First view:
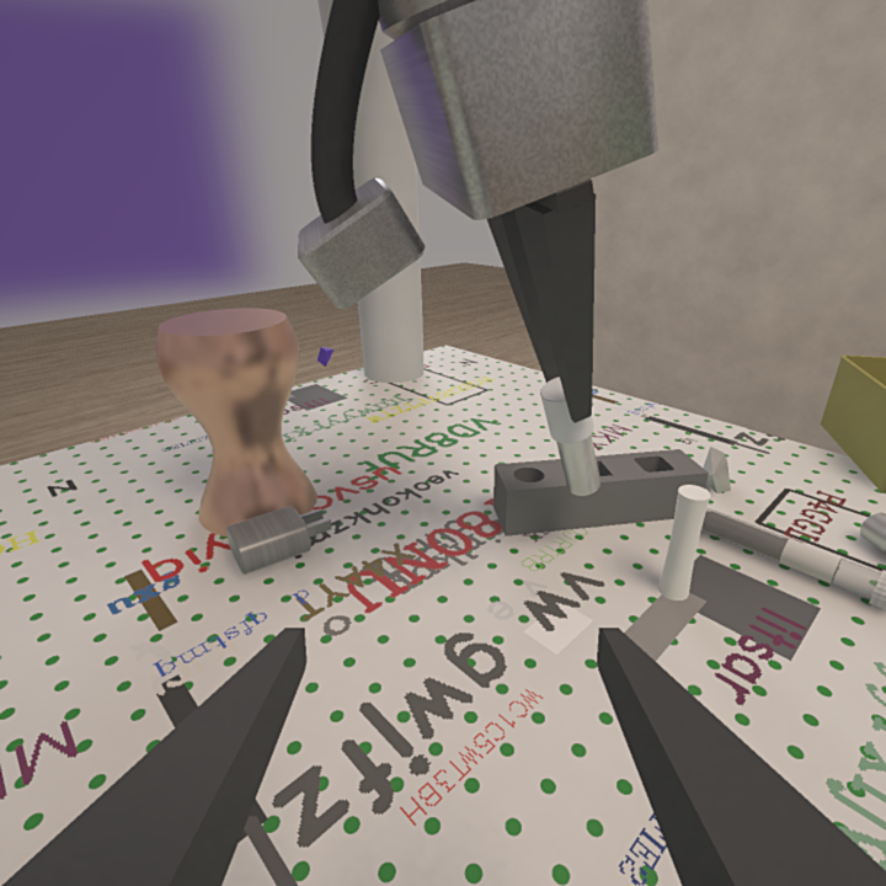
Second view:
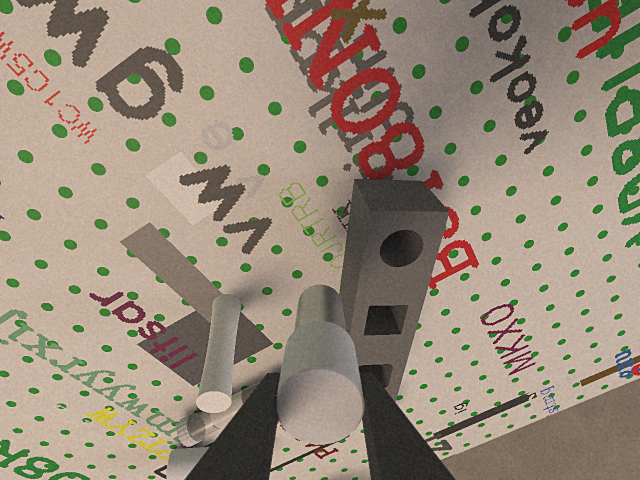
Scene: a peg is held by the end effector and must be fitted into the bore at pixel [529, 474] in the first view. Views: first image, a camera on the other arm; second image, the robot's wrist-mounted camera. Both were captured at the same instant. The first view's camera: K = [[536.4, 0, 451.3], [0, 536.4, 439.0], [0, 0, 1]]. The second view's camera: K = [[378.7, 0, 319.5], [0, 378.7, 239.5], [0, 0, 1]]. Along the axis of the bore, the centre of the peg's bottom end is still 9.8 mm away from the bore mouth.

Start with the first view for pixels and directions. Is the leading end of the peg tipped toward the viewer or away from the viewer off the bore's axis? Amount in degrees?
Away, 14°
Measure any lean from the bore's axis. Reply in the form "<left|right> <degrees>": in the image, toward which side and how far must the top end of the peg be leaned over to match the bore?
right 14
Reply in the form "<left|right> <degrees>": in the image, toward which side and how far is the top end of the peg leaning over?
left 14
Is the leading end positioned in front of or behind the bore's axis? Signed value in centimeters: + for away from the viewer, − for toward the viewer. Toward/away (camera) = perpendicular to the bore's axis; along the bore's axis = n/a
-2.32
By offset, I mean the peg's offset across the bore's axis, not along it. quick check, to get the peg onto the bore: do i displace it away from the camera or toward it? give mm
away from the camera, 23.2 mm
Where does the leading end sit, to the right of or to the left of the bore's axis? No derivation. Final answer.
Right
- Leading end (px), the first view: (584, 485)
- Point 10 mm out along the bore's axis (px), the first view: (530, 459)
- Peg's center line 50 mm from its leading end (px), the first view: (567, 408)
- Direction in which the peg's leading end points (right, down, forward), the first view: [0.30, 0.77, 0.57]
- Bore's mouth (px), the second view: (401, 248)
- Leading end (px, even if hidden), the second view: (320, 304)
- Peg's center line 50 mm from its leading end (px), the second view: (320, 378)
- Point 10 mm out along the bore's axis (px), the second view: (409, 263)
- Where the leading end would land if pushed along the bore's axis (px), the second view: (317, 288)
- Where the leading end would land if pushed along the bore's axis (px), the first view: (582, 501)
